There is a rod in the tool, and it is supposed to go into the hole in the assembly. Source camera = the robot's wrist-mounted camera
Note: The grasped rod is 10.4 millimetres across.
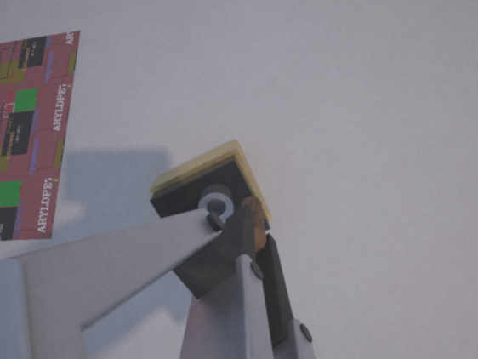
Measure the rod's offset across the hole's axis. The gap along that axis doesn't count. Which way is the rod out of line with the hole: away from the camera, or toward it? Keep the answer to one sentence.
It is out of line toward the camera.

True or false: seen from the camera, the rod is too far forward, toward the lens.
True

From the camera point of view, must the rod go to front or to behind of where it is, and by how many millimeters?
To behind, 12 mm

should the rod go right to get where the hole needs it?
no

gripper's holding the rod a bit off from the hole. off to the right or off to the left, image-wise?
to the right
